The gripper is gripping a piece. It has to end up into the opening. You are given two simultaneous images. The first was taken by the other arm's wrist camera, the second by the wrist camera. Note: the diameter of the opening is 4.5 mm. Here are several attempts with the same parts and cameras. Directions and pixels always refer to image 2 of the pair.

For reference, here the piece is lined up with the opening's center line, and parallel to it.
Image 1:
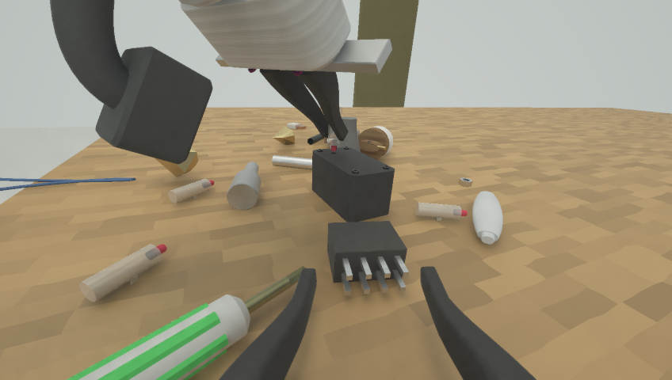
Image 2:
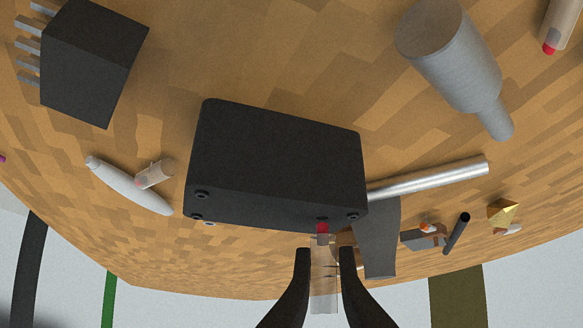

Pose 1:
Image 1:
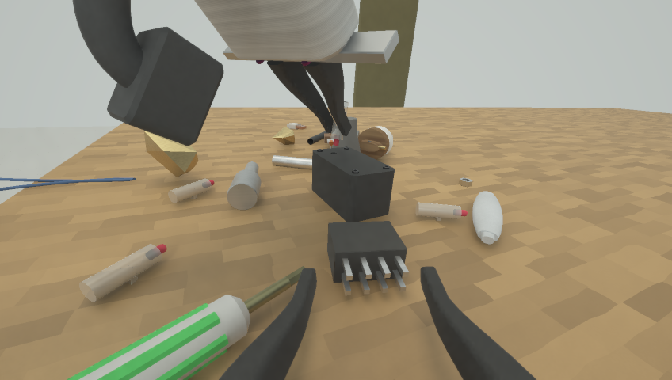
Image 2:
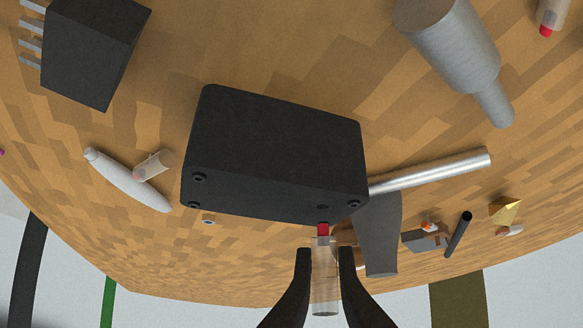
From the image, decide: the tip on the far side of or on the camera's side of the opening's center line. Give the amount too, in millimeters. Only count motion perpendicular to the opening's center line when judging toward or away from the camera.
far side, 2.4 mm
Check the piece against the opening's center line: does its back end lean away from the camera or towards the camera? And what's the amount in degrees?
away, 11°
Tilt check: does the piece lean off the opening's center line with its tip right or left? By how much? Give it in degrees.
0°
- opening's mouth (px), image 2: (322, 206)
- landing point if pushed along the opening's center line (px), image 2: (322, 209)

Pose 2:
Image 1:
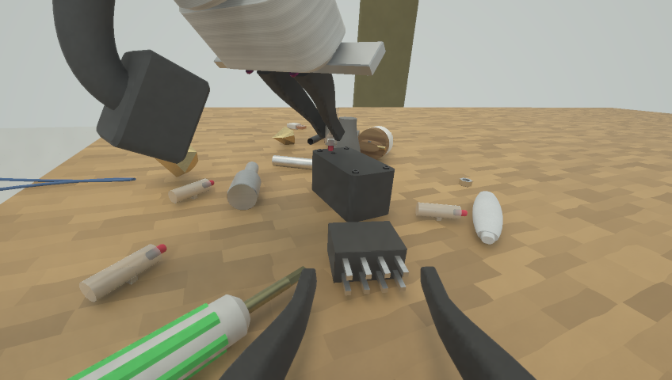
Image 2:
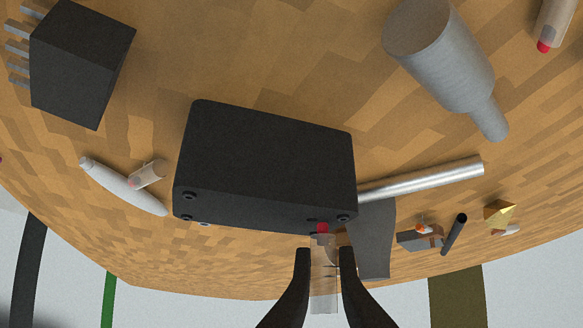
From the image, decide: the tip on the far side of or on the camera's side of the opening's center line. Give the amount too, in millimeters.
far side, 1.0 mm
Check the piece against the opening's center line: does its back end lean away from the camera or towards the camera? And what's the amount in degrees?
0°
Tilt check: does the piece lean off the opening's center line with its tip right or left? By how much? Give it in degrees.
0°
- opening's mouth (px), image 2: (312, 219)
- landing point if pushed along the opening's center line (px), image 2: (322, 220)

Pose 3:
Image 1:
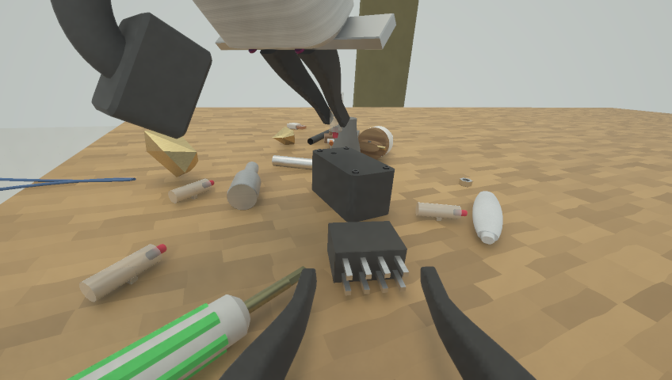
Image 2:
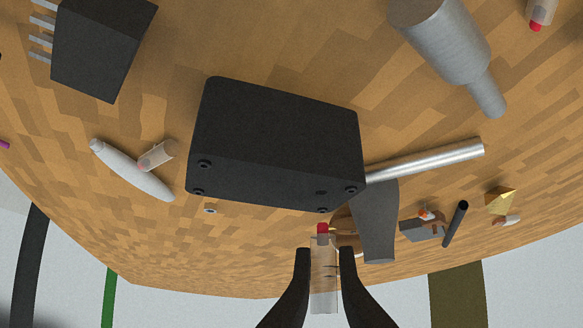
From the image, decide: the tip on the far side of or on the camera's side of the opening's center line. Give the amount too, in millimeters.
far side, 1.2 mm
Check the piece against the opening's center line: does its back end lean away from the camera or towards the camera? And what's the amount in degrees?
0°
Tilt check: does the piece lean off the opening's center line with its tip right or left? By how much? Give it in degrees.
0°
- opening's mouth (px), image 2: (321, 192)
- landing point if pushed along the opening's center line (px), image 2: (321, 193)

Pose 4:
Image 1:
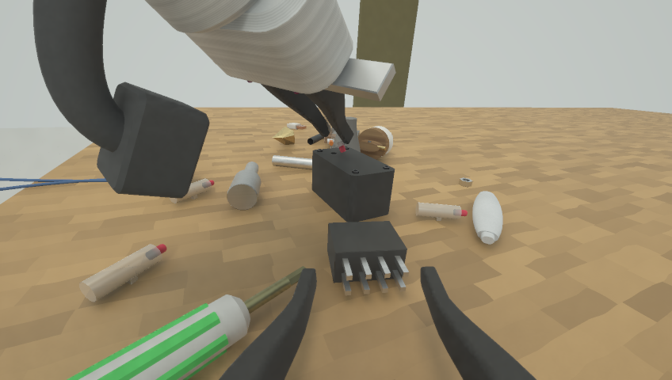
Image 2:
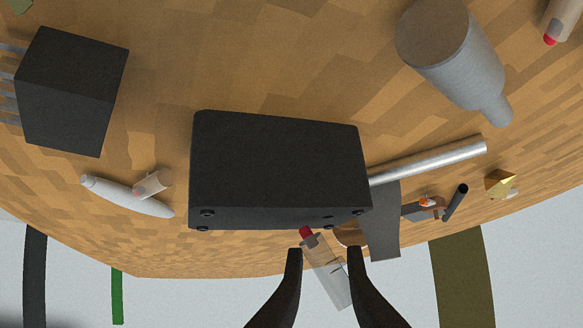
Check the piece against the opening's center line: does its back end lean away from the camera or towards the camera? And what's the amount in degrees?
towards, 7°
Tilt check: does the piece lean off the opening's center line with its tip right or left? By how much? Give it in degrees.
left, 24°
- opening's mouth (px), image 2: (327, 217)
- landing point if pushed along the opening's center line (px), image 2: (302, 219)

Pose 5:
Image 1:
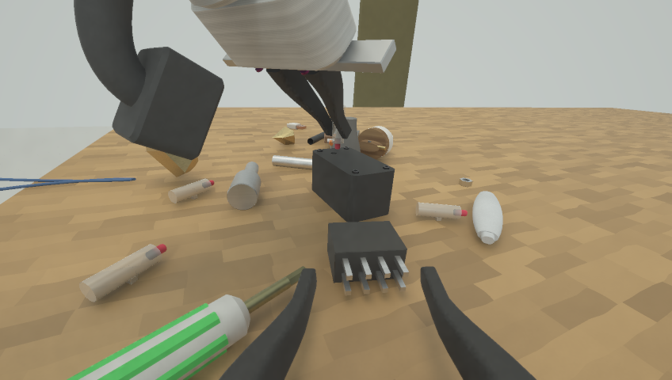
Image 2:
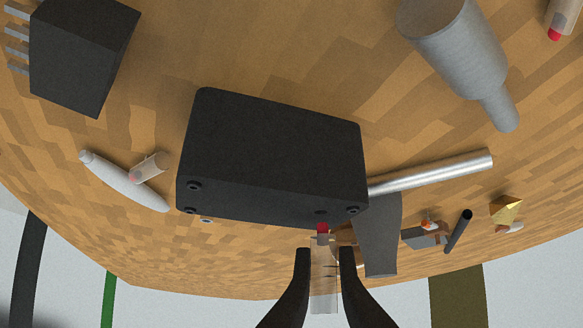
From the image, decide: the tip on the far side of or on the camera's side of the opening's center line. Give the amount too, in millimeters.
far side, 5.4 mm
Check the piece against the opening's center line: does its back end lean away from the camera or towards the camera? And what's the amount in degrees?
0°
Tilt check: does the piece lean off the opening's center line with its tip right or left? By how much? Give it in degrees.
0°
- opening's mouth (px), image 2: (320, 212)
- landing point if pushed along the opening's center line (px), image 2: (322, 217)
